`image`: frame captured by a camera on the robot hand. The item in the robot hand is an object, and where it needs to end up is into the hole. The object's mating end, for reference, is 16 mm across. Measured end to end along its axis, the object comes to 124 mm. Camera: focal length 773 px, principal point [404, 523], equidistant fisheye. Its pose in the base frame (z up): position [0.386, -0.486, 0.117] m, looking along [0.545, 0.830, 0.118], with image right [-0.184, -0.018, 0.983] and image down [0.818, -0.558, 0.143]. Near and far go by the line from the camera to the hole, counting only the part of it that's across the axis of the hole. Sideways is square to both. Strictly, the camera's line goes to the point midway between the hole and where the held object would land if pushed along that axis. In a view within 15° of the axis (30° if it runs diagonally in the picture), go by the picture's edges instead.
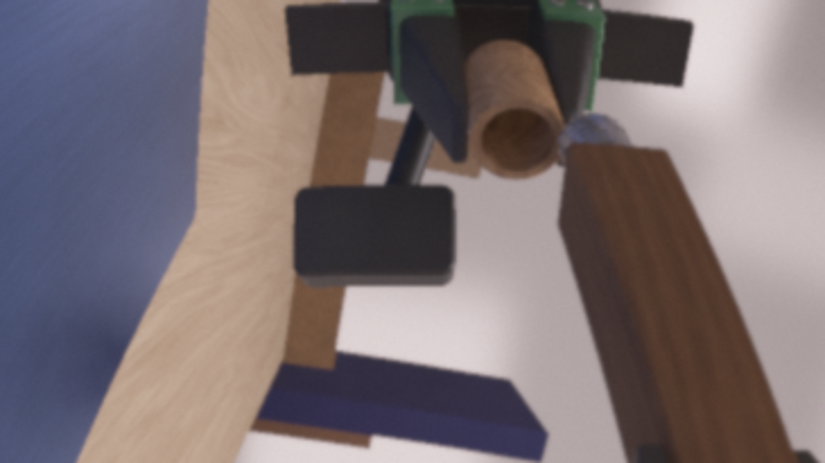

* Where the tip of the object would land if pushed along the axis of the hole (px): [591, 140]
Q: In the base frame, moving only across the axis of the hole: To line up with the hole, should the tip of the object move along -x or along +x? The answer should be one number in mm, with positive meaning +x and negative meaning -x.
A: 4.1
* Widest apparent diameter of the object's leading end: 64 px
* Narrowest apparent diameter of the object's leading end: 55 px
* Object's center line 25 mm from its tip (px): [615, 198]
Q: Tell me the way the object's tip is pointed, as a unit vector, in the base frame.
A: [-0.36, 0.93, -0.05]
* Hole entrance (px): [517, 140]
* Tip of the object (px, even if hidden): [592, 142]
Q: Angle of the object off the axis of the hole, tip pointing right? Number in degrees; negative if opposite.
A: -1
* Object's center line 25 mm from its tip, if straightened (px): [613, 198]
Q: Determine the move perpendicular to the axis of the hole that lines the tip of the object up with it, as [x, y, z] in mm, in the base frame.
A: [4.1, 1.1, -16.0]
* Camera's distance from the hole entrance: 17.9 cm
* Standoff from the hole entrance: 0.9 mm
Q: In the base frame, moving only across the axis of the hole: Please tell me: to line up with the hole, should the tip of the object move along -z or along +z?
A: -z
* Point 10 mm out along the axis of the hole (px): [522, 160]
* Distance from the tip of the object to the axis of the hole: 16.6 mm
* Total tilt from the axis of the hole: 1°
